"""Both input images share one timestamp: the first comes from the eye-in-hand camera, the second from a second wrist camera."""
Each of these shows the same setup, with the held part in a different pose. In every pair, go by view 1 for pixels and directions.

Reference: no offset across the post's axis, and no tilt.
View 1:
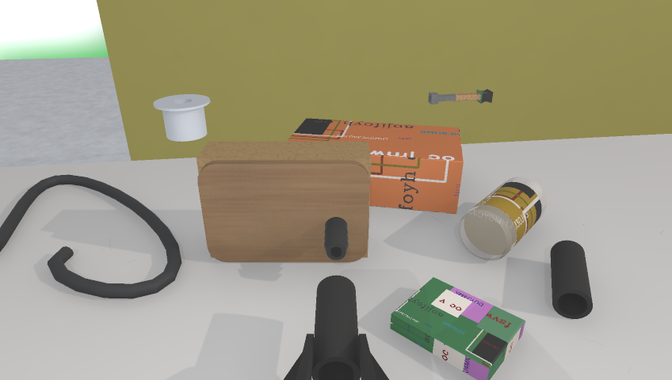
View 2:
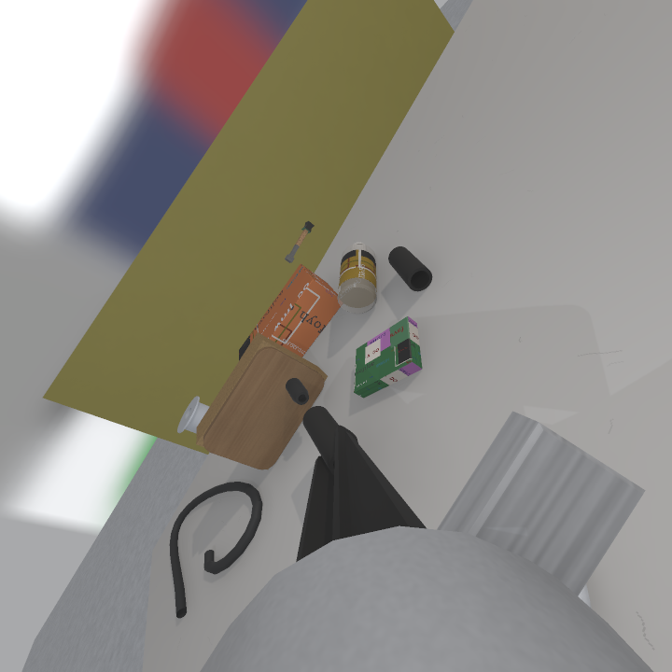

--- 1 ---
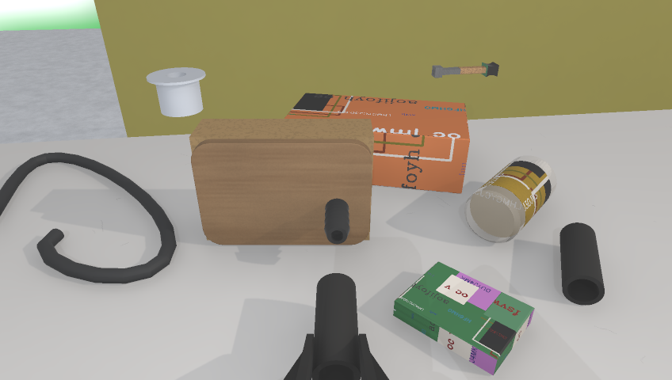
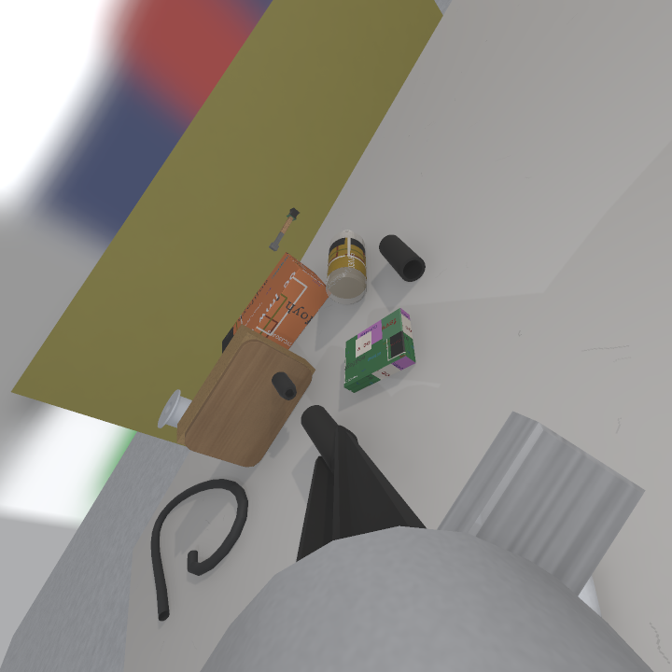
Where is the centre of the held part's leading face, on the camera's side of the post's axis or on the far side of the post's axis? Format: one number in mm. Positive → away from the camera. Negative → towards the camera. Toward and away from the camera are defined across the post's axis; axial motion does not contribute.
8.6
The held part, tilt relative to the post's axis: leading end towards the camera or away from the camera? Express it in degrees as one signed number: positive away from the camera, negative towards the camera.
0
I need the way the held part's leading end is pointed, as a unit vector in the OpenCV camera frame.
[0.00, -0.50, 0.87]

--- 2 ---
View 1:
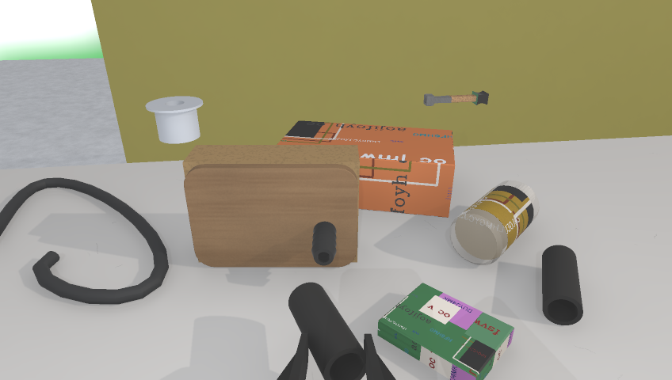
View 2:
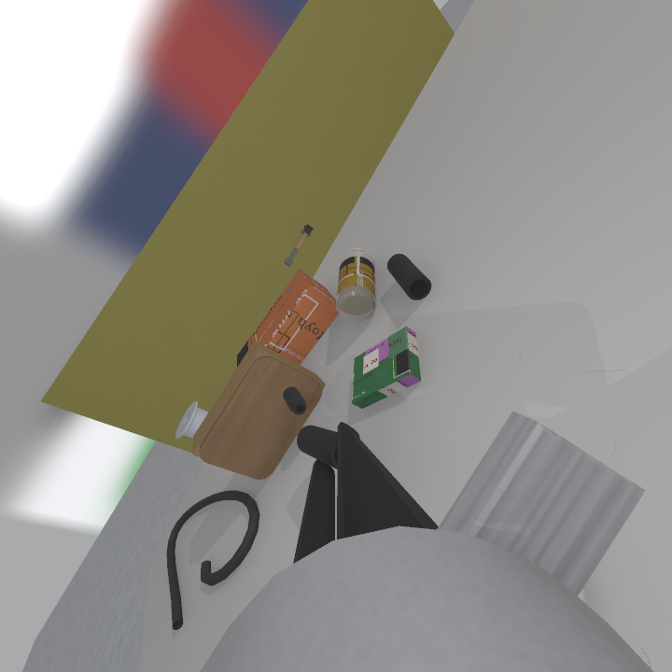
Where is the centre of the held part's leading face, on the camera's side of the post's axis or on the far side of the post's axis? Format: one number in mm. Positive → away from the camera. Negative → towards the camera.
2.7
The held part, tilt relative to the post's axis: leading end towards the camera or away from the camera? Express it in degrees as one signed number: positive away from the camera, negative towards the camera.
8
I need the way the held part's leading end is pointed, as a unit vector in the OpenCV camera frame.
[-0.36, -0.32, 0.88]

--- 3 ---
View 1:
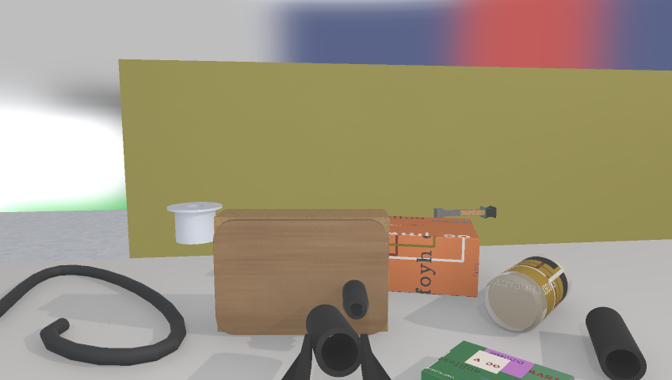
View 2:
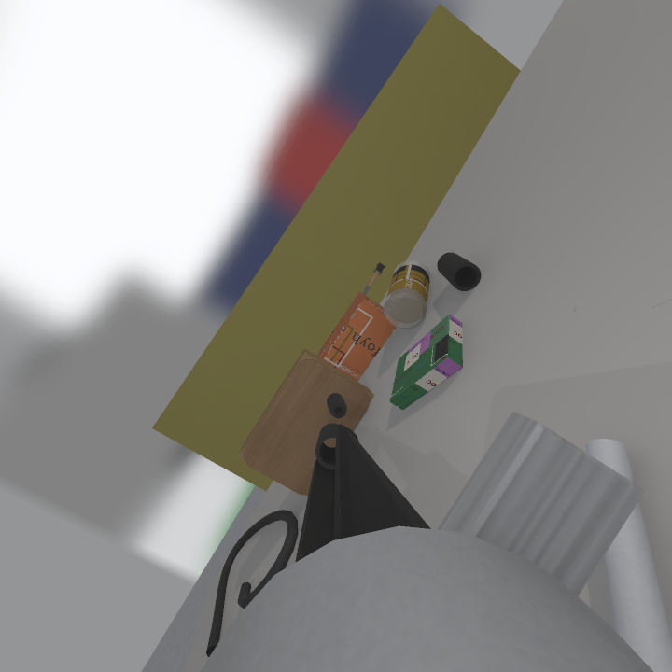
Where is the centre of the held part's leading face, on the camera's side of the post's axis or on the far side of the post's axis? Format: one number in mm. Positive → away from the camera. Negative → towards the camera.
2.8
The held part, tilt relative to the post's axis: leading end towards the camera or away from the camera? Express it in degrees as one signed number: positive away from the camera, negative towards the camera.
11
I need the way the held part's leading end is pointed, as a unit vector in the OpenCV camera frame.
[-0.14, 0.07, 0.99]

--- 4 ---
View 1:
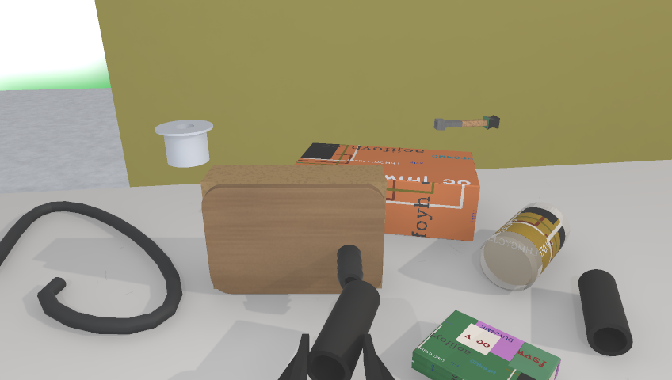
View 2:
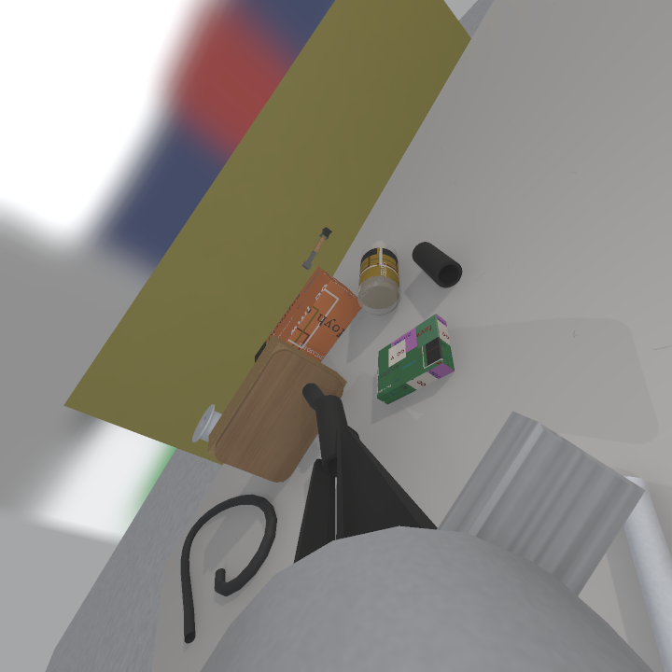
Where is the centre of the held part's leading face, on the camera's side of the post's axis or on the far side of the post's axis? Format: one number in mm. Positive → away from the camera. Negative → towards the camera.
0.4
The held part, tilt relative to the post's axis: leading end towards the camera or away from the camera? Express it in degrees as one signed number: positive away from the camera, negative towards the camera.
2
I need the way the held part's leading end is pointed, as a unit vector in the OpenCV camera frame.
[0.31, -0.36, 0.88]

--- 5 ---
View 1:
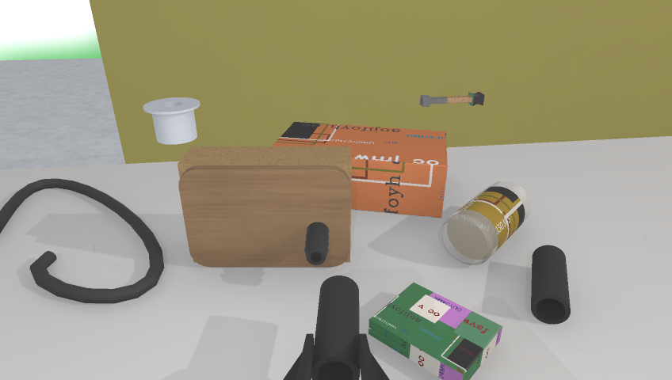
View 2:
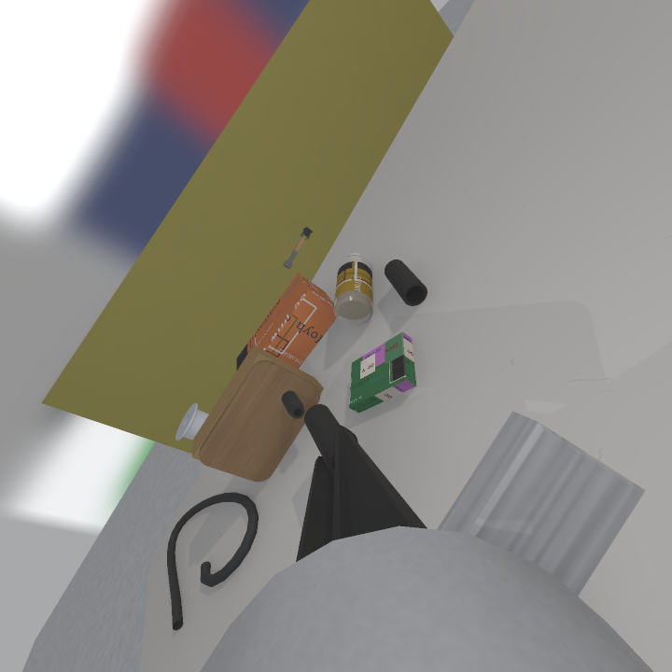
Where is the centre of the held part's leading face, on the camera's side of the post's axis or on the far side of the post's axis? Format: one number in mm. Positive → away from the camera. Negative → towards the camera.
-2.6
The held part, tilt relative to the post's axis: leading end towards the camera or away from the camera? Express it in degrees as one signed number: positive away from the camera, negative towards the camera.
0
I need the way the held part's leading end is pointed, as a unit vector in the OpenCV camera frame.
[0.04, -0.44, 0.90]
